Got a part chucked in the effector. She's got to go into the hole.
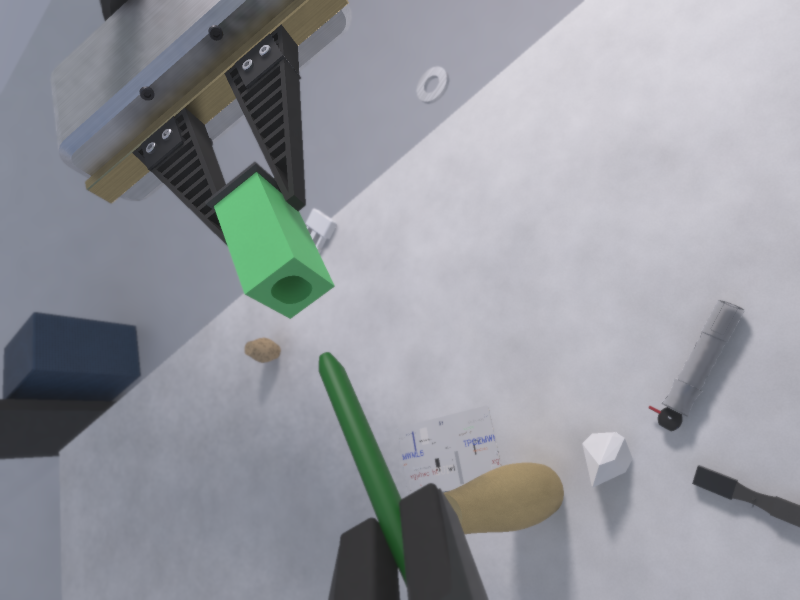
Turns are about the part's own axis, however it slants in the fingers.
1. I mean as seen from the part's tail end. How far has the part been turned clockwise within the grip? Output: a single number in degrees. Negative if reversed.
0

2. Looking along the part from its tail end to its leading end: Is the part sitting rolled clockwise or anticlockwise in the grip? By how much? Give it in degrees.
0°
